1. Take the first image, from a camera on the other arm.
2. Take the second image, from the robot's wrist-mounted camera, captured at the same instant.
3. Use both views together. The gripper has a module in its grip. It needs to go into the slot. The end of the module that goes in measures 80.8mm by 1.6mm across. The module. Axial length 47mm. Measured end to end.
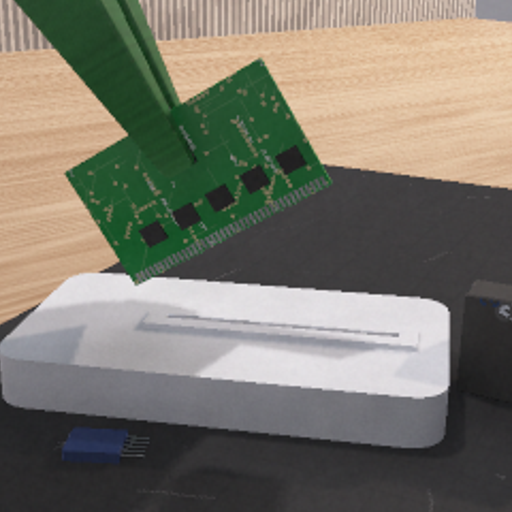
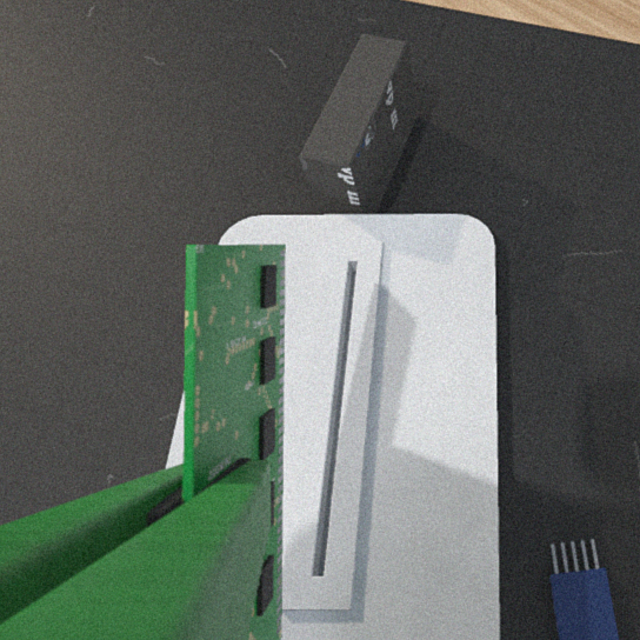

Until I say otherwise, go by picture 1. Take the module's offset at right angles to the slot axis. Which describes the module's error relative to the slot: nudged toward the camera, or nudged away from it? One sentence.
It's nudged away from the camera.
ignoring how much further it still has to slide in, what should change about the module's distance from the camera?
make it closer
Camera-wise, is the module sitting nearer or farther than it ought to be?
farther
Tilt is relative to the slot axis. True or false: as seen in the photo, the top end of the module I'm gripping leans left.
True
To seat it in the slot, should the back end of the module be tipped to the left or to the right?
right
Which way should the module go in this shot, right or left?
It should go right.
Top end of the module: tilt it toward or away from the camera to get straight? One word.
toward
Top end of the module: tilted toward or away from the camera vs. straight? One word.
away
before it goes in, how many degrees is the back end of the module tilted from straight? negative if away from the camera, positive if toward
-6°
